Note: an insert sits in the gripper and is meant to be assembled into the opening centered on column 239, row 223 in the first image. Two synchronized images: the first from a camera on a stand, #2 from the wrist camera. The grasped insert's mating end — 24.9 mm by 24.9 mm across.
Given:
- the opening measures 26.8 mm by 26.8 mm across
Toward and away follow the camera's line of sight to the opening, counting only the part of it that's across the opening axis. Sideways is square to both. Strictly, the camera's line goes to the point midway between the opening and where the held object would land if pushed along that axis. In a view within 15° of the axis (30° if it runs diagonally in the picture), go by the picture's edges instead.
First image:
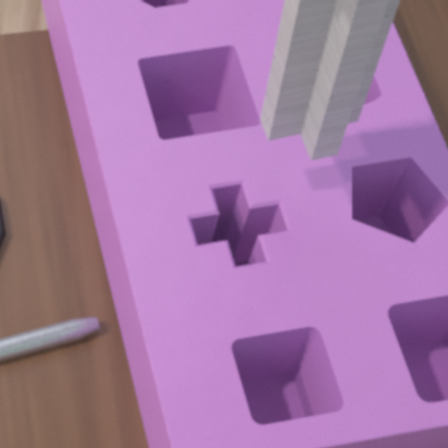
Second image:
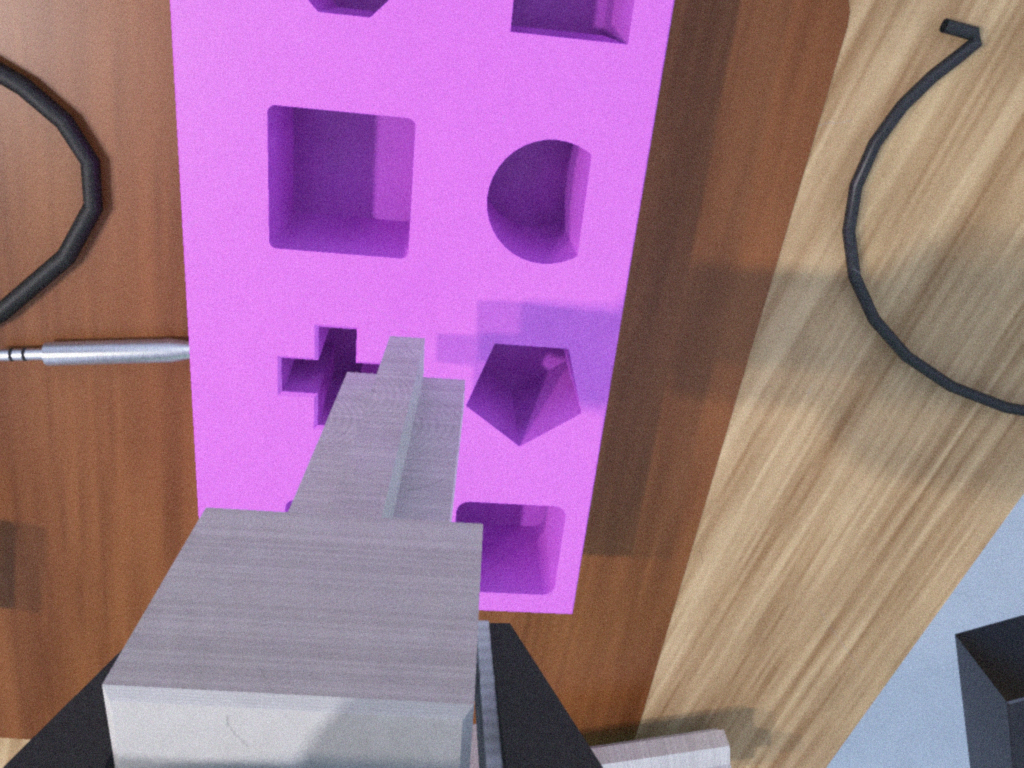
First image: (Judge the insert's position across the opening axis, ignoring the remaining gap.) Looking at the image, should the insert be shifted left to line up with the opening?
Yes
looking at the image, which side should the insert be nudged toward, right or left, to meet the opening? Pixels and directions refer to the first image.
left
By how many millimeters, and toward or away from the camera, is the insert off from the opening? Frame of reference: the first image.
19 mm away from the camera.
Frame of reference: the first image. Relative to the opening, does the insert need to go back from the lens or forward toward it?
Forward toward the lens, 19 mm.
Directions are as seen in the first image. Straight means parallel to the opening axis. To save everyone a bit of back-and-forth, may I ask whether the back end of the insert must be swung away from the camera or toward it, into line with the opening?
Away
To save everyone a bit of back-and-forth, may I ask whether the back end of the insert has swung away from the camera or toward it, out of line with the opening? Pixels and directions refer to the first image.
Toward
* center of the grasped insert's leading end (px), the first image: (308, 120)
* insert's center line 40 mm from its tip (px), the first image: (337, 18)
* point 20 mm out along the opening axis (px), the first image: (251, 184)
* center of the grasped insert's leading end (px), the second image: (406, 391)
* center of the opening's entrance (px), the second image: (336, 379)
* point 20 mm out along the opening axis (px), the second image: (325, 416)
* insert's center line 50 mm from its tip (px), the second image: (372, 522)
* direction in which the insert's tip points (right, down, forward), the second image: [0.00, -0.41, 0.91]
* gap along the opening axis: 29 mm
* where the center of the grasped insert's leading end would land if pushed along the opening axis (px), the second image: (411, 340)
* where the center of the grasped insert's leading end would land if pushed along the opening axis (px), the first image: (287, 179)
